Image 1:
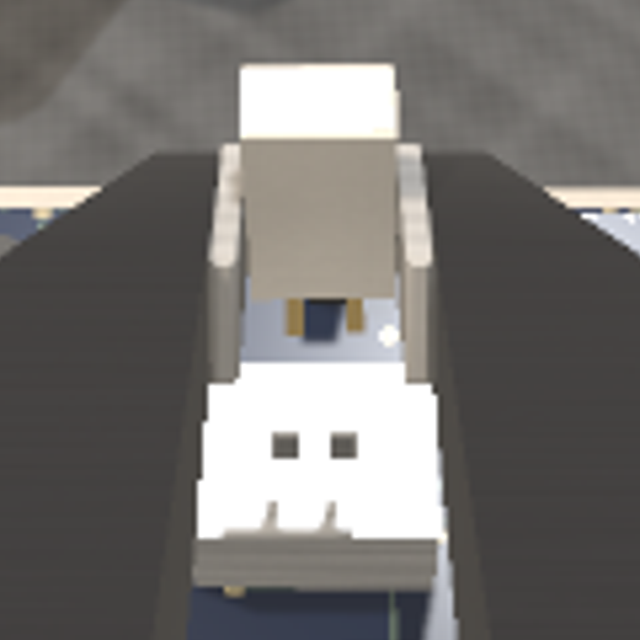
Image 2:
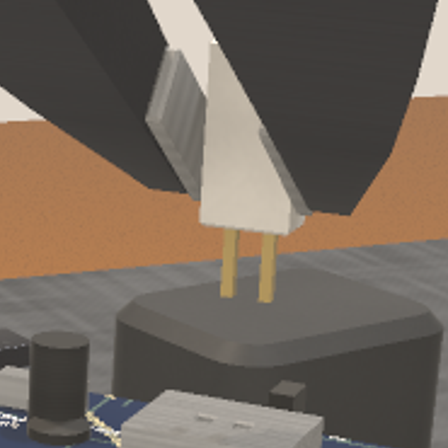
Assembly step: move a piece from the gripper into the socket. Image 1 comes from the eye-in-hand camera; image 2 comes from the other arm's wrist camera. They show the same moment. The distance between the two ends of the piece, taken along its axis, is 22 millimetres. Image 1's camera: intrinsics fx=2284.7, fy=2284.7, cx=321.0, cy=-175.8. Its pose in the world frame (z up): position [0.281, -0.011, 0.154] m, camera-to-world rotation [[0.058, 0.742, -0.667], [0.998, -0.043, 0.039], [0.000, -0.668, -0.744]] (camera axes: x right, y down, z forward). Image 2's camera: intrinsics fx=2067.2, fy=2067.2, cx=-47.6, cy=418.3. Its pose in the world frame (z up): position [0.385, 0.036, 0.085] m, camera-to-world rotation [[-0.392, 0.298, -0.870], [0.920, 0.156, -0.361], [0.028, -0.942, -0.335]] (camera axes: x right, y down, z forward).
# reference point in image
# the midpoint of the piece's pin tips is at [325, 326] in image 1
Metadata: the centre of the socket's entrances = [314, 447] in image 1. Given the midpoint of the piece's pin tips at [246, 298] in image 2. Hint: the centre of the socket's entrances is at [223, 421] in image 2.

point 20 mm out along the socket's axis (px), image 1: [314, 277]
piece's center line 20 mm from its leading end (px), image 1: [319, 126]
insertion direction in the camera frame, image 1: [0.00, 0.67, 0.74]
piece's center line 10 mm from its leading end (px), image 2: [254, 185]
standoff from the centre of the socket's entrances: 11.0 mm
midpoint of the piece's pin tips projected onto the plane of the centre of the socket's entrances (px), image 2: [237, 415]
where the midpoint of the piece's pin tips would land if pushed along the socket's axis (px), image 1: [324, 415]
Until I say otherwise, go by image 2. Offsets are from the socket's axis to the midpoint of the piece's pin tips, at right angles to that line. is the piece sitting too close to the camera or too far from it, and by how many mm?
too far from the camera, 1.8 mm
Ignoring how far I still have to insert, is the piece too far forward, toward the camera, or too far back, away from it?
It's too far back.
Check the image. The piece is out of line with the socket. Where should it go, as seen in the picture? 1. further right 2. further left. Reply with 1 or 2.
2
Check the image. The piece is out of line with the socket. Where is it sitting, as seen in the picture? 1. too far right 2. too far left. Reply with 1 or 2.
1
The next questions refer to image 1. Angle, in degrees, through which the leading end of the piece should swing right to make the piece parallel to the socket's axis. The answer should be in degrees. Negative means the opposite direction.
-1
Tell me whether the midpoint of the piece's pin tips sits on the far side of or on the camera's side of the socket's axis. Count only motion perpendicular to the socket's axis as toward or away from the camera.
far side
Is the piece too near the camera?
No
